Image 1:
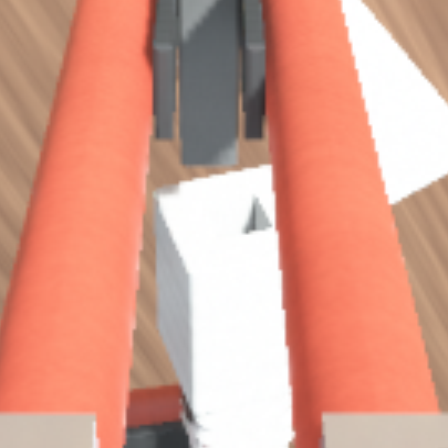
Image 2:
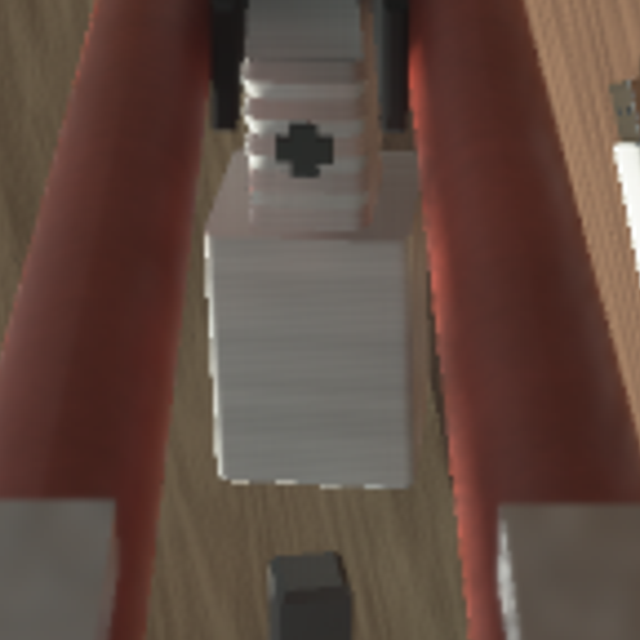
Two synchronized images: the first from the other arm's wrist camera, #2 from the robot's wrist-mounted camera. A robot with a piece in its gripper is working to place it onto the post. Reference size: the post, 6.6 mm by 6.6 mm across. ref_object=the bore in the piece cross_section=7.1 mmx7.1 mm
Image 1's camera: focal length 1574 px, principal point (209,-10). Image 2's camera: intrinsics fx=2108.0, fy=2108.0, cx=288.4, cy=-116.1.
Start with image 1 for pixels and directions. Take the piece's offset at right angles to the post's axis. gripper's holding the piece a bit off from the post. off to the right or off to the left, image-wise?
to the right

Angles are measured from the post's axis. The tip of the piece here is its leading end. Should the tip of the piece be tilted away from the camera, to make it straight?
No

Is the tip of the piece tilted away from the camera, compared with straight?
Yes

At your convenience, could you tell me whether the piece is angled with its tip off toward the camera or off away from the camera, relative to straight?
Away

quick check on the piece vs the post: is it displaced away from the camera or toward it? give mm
away from the camera, 2.0 mm

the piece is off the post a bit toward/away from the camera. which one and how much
away, 2.0 mm
